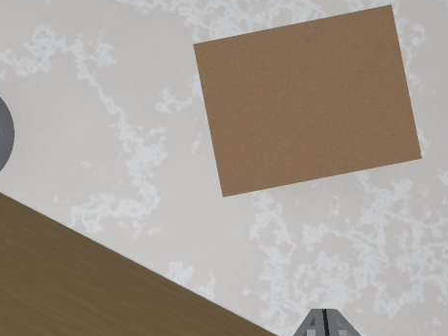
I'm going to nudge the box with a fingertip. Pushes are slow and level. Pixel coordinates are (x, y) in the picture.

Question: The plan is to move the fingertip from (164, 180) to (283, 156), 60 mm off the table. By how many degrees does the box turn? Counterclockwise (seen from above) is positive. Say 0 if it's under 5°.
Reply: 19
